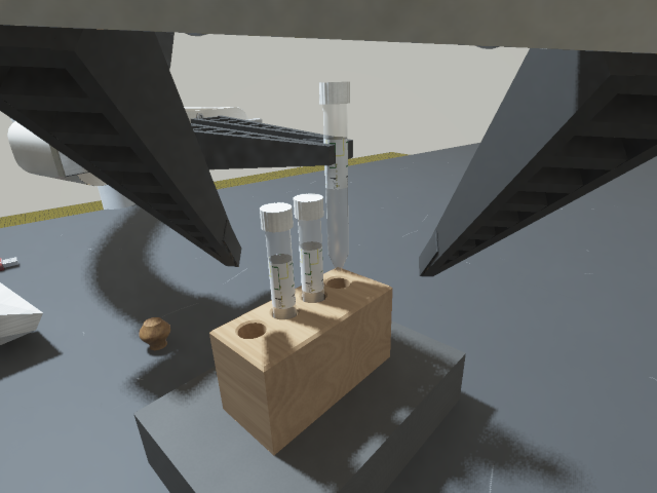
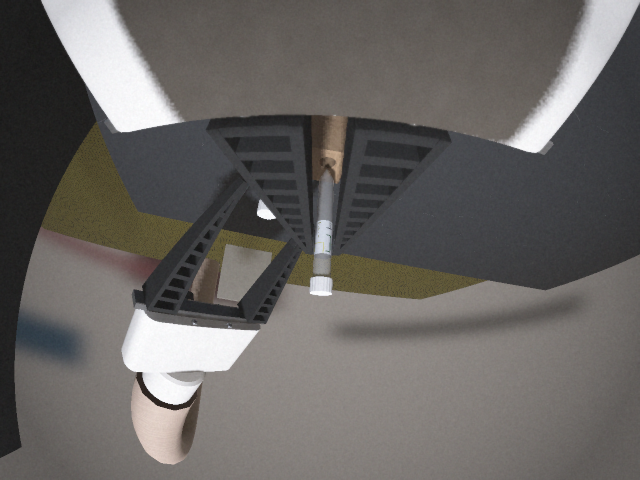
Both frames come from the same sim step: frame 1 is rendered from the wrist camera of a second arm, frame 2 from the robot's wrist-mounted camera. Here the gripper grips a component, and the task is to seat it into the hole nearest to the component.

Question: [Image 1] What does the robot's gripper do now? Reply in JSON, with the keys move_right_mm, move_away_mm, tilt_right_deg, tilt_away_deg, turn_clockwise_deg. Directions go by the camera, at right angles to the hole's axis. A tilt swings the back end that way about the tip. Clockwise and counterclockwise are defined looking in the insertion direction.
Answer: {"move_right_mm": -0.3, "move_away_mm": 0.2, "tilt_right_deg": 0, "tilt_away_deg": 0, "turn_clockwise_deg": 0}
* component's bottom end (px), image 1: [338, 270]
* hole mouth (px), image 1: [338, 281]
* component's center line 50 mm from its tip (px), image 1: [336, 165]
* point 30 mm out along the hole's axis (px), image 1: [337, 223]
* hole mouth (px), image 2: [327, 163]
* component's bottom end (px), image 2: [326, 170]
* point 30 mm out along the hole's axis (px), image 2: [325, 199]
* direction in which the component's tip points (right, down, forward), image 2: [0.05, -0.92, 0.40]
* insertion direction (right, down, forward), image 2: [0.05, -0.92, 0.40]
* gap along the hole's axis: 6 mm
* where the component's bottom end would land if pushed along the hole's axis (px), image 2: [327, 163]
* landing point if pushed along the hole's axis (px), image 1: [338, 282]
